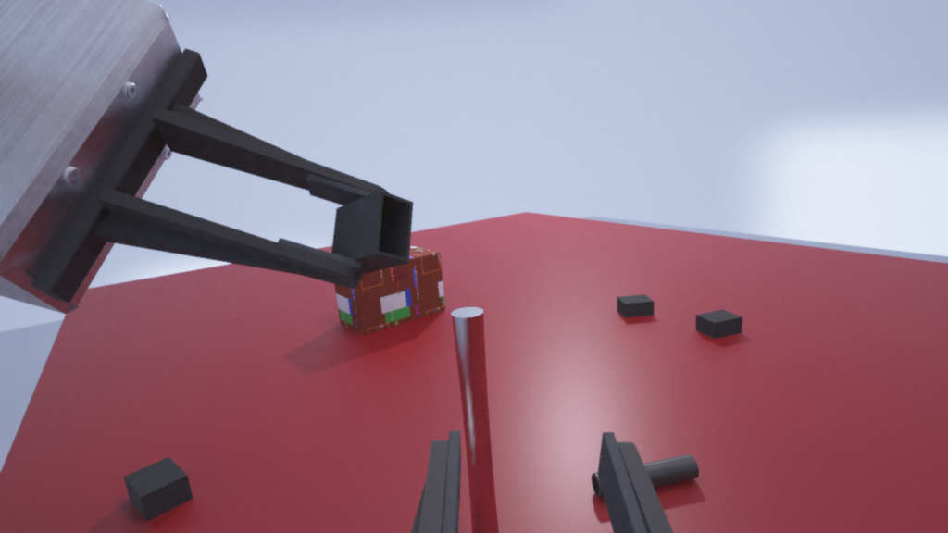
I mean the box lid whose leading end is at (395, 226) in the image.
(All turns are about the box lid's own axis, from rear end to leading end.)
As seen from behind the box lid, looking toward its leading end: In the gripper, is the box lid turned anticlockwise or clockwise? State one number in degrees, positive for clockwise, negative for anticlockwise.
16
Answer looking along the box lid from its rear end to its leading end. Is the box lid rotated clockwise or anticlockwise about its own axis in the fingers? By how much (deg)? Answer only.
16° clockwise
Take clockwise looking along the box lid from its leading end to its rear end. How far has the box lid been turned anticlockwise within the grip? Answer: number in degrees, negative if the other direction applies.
16
